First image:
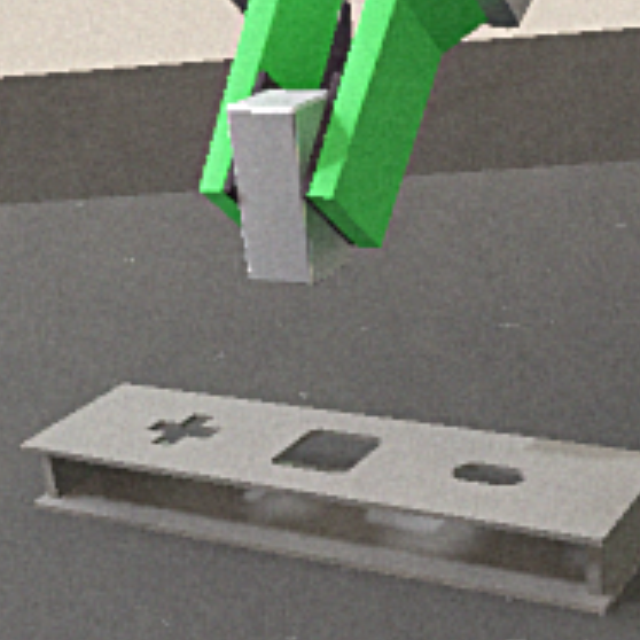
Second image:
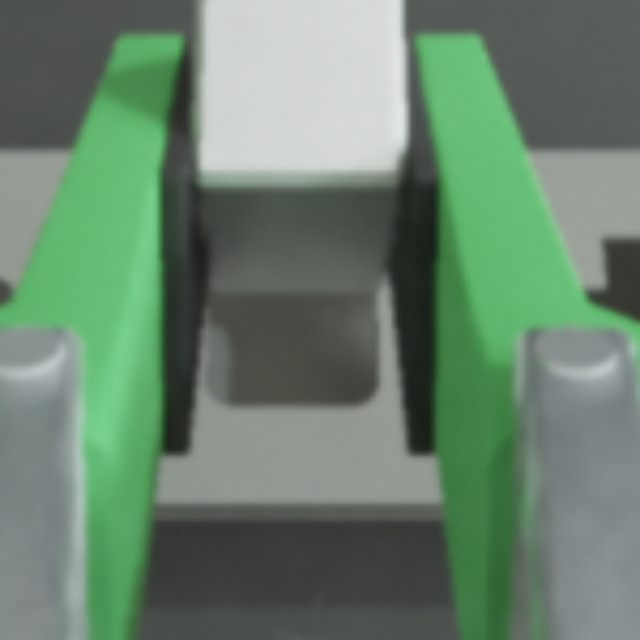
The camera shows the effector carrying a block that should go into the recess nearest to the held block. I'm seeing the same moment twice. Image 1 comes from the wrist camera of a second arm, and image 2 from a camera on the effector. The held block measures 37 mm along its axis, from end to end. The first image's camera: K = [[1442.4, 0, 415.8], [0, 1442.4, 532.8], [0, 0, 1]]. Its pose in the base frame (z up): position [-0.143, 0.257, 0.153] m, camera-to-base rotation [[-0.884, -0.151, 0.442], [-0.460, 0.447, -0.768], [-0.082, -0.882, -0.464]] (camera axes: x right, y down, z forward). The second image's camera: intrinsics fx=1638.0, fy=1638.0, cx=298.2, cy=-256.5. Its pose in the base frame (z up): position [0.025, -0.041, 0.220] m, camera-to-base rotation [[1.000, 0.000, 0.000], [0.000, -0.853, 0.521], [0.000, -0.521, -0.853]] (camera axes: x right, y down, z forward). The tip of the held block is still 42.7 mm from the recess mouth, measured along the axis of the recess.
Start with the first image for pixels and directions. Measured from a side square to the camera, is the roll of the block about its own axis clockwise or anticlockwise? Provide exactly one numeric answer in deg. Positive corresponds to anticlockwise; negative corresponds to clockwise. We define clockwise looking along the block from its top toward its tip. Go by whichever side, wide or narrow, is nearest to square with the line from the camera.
-34
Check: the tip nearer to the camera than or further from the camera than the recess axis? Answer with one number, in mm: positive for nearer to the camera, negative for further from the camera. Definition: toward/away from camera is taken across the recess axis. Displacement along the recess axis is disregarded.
0.4
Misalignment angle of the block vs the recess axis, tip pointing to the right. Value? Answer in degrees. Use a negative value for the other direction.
0
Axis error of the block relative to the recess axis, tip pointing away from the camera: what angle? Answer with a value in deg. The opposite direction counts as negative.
0
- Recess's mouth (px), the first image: (327, 450)
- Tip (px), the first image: (300, 272)
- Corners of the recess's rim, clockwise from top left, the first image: (266, 463), (312, 427), (388, 438), (344, 475)
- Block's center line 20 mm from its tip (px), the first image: (289, 180)
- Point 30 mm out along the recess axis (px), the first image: (312, 326)
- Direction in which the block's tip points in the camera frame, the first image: [0.08, 0.88, 0.46]
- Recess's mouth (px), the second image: (292, 315)
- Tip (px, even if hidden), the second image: (298, 207)
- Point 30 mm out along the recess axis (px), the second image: (291, 250)
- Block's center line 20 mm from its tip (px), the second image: (298, 143)
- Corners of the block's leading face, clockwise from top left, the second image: (224, 132), (373, 132), (376, 285), (220, 285)
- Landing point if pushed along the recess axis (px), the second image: (298, 306)
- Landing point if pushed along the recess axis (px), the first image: (323, 451)
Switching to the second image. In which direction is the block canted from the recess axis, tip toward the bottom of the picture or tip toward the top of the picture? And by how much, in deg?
0°
